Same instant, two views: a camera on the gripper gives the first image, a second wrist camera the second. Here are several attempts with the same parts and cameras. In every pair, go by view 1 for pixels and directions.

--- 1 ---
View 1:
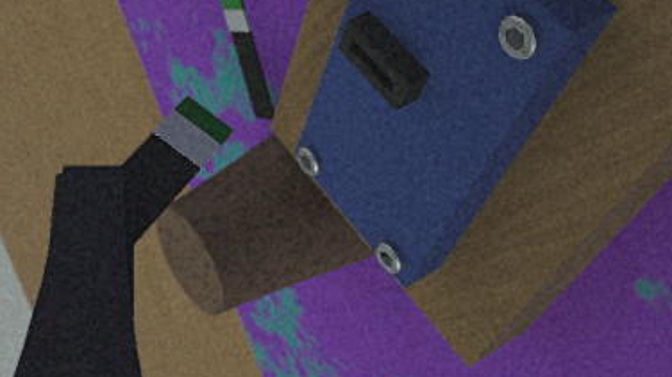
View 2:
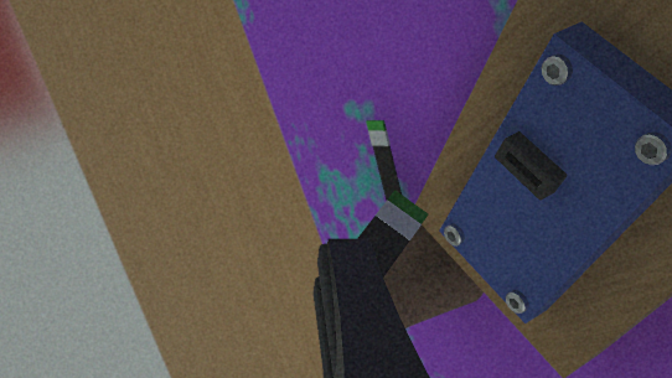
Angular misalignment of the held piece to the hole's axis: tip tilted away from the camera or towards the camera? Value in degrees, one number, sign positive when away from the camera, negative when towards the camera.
11
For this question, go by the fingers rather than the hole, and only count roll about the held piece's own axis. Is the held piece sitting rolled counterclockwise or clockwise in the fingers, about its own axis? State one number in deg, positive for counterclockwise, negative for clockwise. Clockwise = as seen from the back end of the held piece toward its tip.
-20
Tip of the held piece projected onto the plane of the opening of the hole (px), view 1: x=332, y=57

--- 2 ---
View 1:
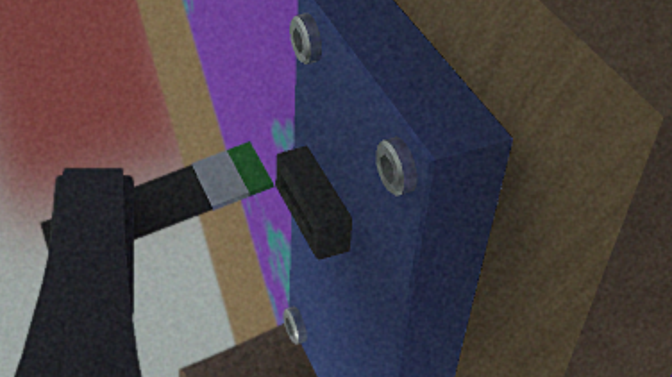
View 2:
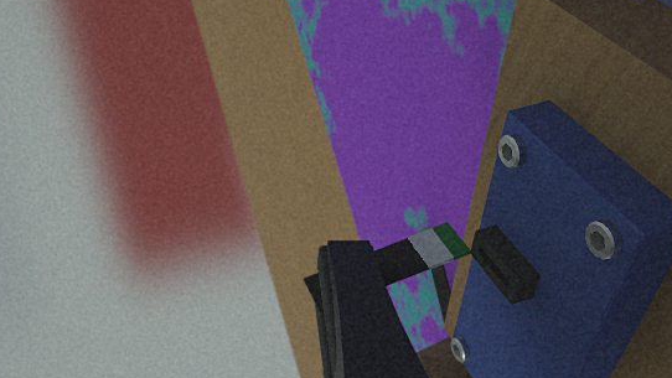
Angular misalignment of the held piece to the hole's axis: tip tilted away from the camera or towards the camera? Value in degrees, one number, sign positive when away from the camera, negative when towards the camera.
-6
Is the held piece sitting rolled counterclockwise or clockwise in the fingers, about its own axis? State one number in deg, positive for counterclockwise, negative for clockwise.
0
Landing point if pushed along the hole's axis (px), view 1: x=266, y=162

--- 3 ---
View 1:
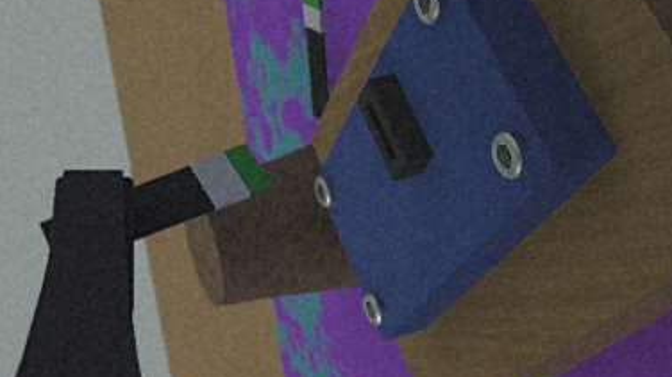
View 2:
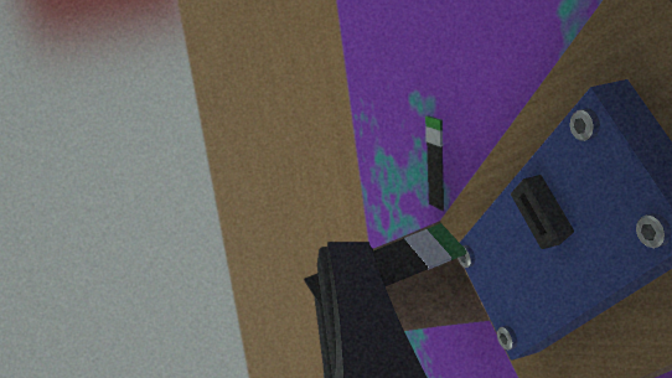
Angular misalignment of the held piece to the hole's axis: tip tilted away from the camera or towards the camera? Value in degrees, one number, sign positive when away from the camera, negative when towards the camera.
-2
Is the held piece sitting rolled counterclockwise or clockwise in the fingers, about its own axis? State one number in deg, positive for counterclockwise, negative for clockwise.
-1
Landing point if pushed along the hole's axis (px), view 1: x=385, y=134
